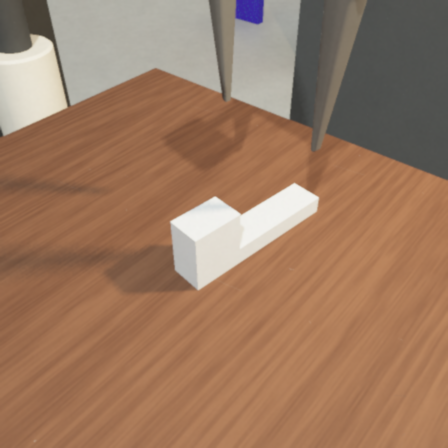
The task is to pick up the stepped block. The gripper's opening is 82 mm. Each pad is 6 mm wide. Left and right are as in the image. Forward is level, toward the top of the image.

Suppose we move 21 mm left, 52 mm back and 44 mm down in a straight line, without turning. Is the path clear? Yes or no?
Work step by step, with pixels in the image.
Path of the gripper's tip: (267, 123) to (236, 223)
Height above the table: 89 mm to 45 mm
Nothing is in the way.
Answer: Yes
